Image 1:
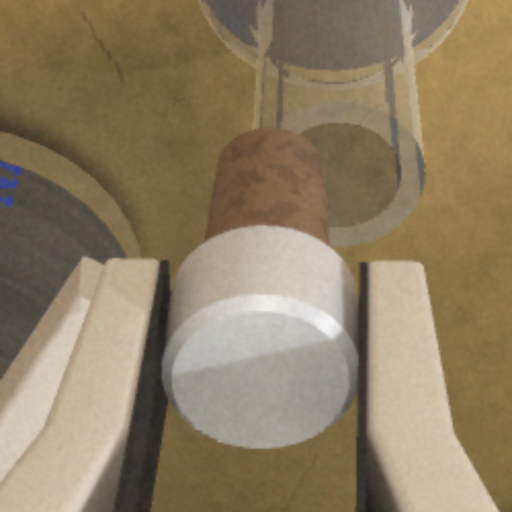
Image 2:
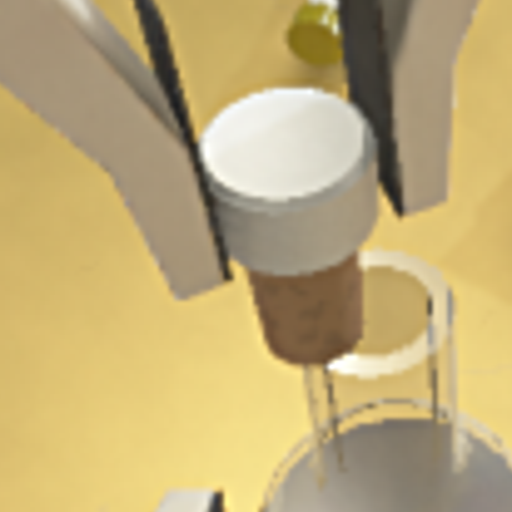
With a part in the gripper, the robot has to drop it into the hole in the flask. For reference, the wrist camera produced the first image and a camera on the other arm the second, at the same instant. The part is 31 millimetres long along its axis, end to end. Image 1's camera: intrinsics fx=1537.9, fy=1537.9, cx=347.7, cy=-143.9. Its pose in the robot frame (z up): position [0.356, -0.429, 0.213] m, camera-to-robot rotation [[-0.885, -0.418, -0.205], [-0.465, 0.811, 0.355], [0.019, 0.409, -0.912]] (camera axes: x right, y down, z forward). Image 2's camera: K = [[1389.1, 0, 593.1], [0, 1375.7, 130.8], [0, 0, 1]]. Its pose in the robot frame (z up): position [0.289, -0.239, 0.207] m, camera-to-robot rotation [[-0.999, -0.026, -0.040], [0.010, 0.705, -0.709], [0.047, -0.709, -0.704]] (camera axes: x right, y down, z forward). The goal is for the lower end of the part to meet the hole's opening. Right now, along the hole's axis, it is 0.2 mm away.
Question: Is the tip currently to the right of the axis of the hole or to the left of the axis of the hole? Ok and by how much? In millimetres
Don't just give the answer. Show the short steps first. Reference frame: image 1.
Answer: Tip at [270, 172], hole at [337, 176]
Gap along the axis ≈ 0.2 mm
Pushed straight in, it lands at [270, 171]
Its miss has a component of 67.5 px to the left
Scale that way ≈ 9.23 px/mm
Offset = 67.5 / 9.23 = 7.3 mm
=> left, 7.3 mm

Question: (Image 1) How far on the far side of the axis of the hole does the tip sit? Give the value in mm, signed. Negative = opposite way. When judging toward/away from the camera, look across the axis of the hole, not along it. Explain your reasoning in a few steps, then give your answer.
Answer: Image 1: tip at [270, 172], hole at [337, 176]
Image 2: tip at [314, 327], hole at [374, 310]
Let g be the gap along the axis, d the offset away from image 1's camera, and s the offset to the right in image 1
s ≈ -7.3 mm
In image 1 it looks -0.5 mm out along the axis: 0.59 g + 0.81 d + 0.03 s = -0.5
In image 2 it looks -1.1 mm out along the axis: 0.62 g - 0.76 d + 0.22 s = -1.1
Solving: g = 0.2 mm, d = -0.5 mm
=> -0.5

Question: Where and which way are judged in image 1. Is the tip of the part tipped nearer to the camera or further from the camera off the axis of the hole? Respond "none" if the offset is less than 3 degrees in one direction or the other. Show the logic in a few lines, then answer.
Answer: Tip at [270, 172]
30 mm back along its center line: [261, 370]
If it were straight, that would be at [261, 370]
The difference has a component of 0.0 px further from the camera
At about 8.58 px/mm, that's 0.0 / 8.58 = 0.0 mm
Its back end leans asin(0.0 / 30) = 0° that way
=> none
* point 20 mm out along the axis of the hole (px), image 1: [340, 299]
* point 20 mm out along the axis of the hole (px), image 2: [362, 197]
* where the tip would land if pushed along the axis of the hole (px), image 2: [314, 328]

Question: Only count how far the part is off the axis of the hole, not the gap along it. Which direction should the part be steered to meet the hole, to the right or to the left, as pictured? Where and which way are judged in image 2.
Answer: It should be steered to the right.

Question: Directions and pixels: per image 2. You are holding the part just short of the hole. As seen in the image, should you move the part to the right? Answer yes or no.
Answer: Yes
